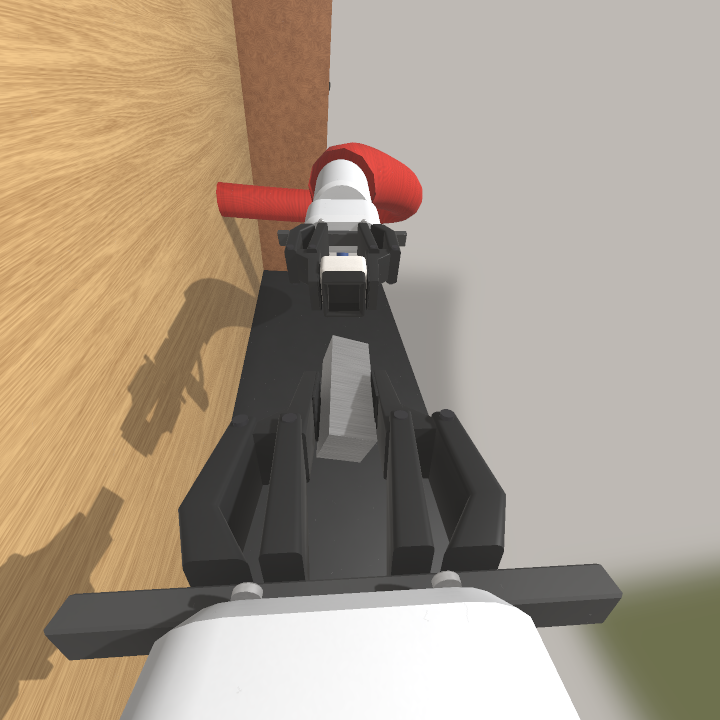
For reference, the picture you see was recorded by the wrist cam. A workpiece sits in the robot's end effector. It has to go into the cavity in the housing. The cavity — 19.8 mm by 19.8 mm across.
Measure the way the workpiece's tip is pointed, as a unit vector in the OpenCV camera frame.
[-0.04, -0.72, 0.70]

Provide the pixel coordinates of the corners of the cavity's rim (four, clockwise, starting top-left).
[327, 286], [360, 286], [359, 313], [328, 313]

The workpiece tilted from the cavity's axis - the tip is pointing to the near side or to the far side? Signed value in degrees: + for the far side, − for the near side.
2

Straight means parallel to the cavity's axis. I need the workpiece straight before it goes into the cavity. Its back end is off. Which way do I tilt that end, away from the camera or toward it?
Away from the camera.

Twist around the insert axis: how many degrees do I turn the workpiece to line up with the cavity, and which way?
19°, counterclockwise

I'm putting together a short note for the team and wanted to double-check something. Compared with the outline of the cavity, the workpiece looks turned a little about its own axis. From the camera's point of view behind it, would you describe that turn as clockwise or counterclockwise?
Clockwise

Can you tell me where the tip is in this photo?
[345, 352]

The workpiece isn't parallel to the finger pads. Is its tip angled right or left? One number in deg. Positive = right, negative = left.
0

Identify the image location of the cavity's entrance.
[344, 300]

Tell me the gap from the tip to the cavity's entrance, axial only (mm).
42.1

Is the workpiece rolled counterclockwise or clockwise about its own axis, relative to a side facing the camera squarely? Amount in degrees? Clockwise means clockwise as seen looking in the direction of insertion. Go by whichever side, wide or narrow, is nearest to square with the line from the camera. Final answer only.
18 deg clockwise

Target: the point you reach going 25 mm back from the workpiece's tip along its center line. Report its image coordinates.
[345, 390]

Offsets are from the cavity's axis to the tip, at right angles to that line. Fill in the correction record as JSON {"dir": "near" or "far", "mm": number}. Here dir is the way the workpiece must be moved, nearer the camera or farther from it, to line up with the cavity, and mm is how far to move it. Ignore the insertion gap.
{"dir": "near", "mm": 2.4}

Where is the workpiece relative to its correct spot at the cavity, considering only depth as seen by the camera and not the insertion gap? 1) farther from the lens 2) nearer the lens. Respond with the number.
1

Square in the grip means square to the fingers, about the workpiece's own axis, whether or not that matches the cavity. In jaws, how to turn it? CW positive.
-19°

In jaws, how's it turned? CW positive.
+19°

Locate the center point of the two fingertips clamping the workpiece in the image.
[345, 391]
